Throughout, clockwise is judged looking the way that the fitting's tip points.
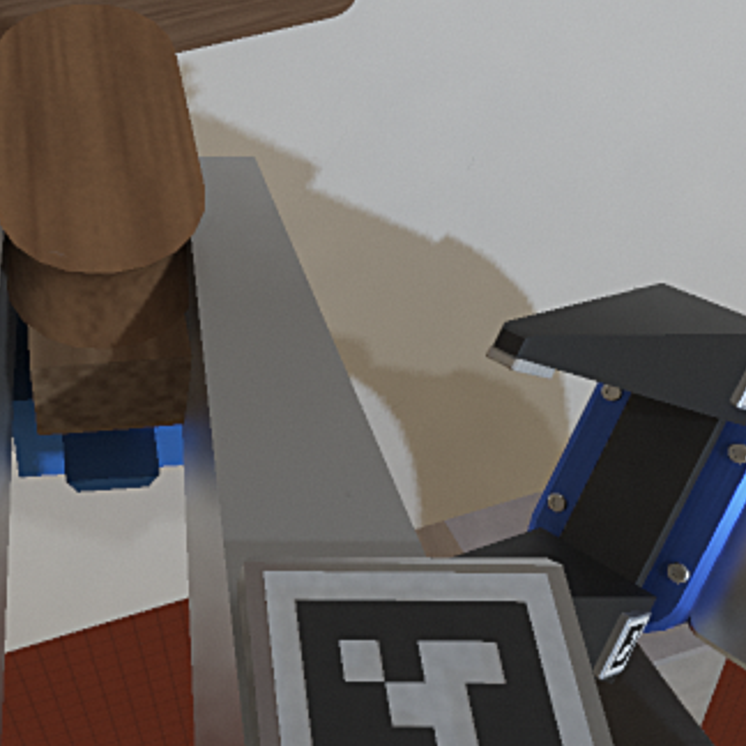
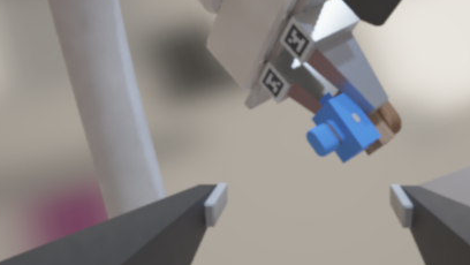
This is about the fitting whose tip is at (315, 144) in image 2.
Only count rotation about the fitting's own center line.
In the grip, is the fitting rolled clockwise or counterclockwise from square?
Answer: Counterclockwise
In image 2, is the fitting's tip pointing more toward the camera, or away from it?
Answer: Toward
